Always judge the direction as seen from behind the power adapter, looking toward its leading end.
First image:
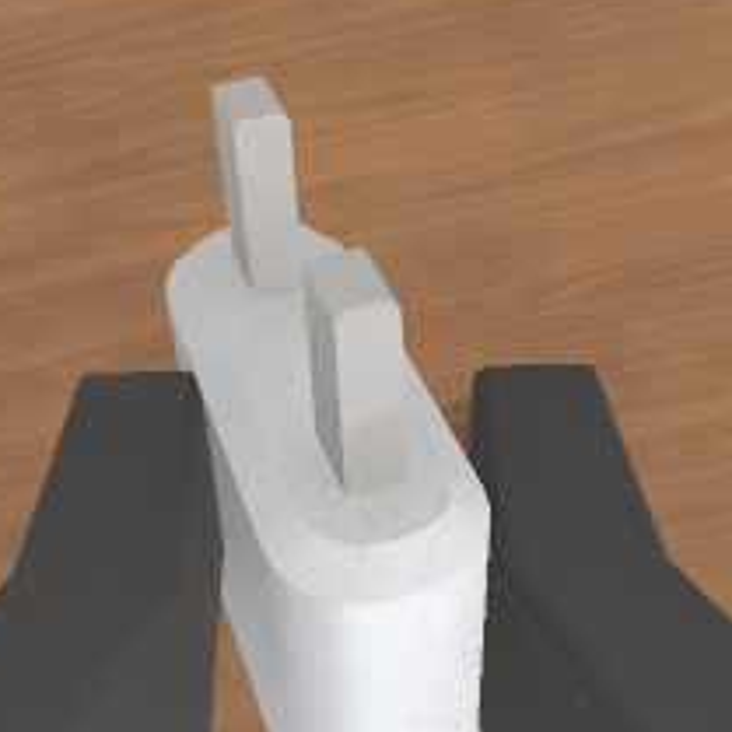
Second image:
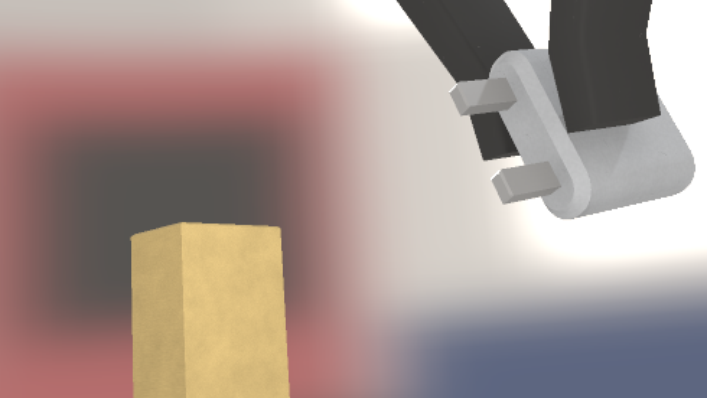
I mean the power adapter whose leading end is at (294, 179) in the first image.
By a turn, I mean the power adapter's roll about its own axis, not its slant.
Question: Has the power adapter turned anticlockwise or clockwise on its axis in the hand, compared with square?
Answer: clockwise
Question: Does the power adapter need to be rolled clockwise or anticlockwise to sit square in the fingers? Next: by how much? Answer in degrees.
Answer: anticlockwise, 18 deg
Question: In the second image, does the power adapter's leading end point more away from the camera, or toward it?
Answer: toward
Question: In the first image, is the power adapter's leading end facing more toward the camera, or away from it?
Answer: toward
